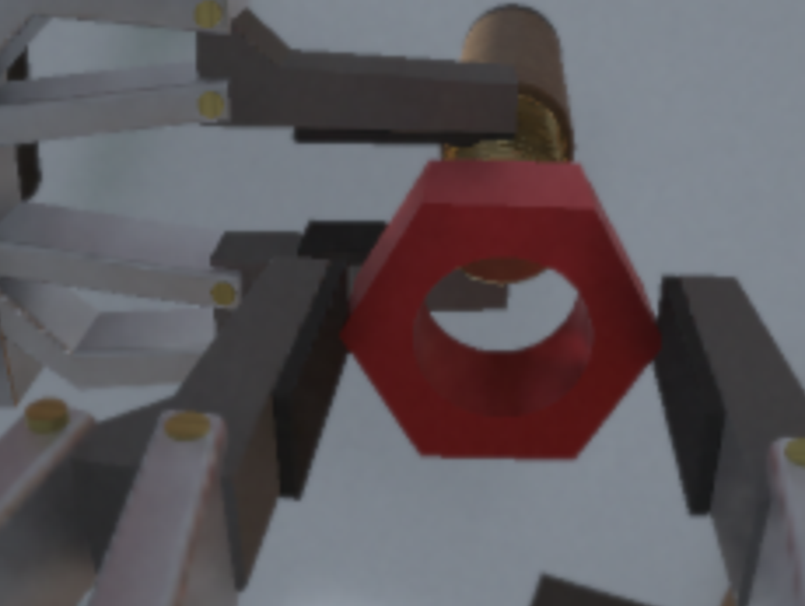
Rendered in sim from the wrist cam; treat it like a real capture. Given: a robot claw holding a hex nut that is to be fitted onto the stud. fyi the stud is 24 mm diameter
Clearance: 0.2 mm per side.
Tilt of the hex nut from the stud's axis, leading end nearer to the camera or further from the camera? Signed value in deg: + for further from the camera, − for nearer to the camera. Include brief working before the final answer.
Leading end at (500, 280)
20 mm back along its center line: (502, 339)
If it were straight, that would be at (497, 344)
The difference has a component of 5.0 px nearer to the camera
At about 6.45 px/mm, that's 5.0 / 6.45 = 0.8 mm
Its tail end leans asin(0.8 / 20) = 2° that way, so its leading end points further from the camera
Answer: +2

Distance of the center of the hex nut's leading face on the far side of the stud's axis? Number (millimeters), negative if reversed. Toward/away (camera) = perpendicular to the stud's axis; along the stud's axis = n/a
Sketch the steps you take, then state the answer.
Leading end at (500, 280), stud at (502, 222)
Gap along the axis ≈ 11.5 mm
Pushed straight on, it lands at (501, 250)
Its miss has a component of 28.0 px further from the camera
Scale that way ≈ 5.65 px/mm
Offset = 28.0 / 5.65 = 5.0 mm
Answer: +5.0

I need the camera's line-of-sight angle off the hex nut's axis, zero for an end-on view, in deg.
23°

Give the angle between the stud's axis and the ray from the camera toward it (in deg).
22°

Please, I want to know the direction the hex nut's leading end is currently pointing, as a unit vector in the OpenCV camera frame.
[-0.04, -0.32, 0.95]
